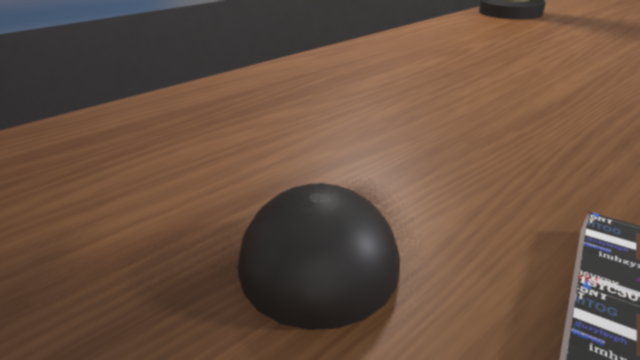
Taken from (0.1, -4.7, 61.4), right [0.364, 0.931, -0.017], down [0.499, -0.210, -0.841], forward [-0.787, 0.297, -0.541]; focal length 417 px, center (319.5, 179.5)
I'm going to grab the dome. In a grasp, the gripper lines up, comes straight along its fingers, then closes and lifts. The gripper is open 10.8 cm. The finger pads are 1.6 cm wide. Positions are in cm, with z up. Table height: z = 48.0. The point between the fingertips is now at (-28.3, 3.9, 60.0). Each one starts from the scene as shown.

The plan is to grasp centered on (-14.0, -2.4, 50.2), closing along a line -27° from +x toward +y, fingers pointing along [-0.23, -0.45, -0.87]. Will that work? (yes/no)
no

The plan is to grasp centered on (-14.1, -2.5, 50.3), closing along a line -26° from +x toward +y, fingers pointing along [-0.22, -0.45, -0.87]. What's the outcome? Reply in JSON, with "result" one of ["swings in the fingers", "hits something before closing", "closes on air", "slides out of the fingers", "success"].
{"result": "slides out of the fingers"}

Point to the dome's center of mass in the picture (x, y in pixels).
(318, 240)
